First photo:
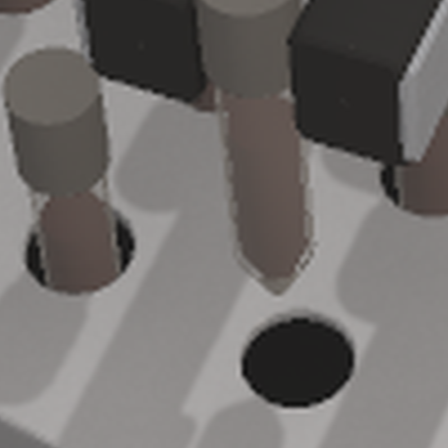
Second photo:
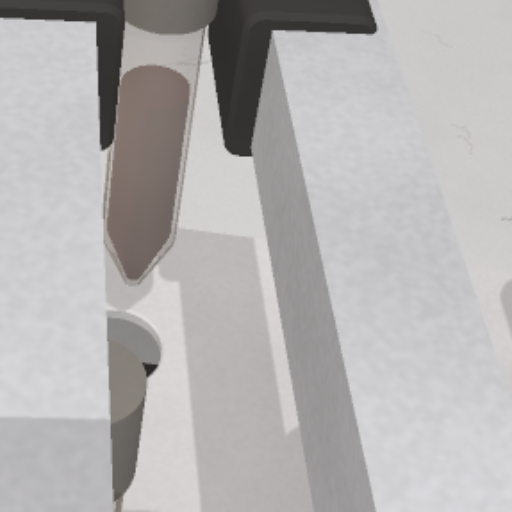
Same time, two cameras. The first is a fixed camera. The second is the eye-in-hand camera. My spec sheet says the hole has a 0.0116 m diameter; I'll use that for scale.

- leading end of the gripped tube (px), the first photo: (278, 287)
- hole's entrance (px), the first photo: (297, 357)
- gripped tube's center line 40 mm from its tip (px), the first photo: (252, 37)
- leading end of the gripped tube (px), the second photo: (132, 279)
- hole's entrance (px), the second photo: (111, 346)
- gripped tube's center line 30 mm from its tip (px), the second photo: (157, 64)
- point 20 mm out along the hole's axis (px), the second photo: (125, 223)
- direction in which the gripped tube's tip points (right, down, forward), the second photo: [-0.14, 0.78, 0.61]
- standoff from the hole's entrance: 11.5 mm
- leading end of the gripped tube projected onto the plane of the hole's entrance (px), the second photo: (124, 347)
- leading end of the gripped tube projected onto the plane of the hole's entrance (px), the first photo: (284, 351)
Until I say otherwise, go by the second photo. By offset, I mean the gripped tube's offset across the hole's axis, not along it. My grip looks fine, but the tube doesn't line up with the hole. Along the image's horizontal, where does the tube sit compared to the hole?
To the right of it.
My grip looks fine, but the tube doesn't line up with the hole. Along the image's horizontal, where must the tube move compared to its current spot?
To the left of it.
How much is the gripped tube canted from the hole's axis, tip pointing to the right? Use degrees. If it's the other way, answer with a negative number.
0
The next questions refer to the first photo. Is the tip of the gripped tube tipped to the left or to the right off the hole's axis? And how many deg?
0°
